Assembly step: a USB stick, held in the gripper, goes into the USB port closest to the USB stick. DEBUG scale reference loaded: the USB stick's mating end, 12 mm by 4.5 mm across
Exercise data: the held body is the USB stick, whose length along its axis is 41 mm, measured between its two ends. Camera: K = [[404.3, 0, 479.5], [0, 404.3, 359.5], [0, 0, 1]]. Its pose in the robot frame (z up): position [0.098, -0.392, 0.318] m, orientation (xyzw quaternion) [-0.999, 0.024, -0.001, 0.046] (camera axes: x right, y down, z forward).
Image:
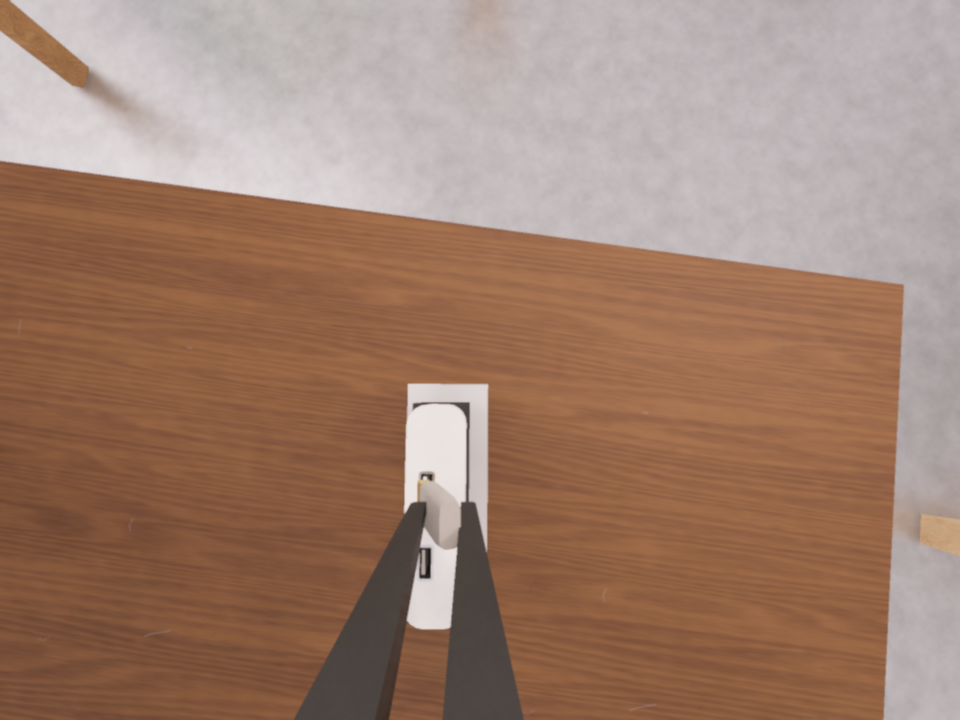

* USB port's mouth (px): (426, 488)
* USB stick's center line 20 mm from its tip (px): (434, 508)
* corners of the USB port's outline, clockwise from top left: (421, 473), (432, 473), (432, 504), (420, 504)
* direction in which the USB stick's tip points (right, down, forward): [-0.33, 0.10, 0.94]
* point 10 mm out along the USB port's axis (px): (423, 494)
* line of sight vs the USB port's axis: 14°
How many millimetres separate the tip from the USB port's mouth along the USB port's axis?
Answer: Unclear when looking along the axis: probably 6 to 25 mm. A look from the side would help.
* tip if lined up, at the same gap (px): (422, 495)
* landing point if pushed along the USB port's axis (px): (426, 488)
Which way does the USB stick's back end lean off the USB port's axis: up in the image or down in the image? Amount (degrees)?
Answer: 1° up
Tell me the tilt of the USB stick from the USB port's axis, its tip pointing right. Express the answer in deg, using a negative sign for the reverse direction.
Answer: -19
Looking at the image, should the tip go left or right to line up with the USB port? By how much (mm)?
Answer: 0.0 mm
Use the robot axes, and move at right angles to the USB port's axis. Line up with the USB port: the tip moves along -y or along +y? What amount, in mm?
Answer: 0.1 mm -y
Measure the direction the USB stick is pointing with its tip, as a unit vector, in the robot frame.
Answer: [-0.33, 0.00, -0.94]
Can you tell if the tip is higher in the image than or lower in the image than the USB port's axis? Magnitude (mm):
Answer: 0.1 mm higher
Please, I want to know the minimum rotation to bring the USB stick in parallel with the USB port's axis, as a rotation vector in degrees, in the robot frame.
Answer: [0, -19, 0]
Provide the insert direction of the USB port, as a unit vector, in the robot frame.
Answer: [0.00, 0.00, -1.00]
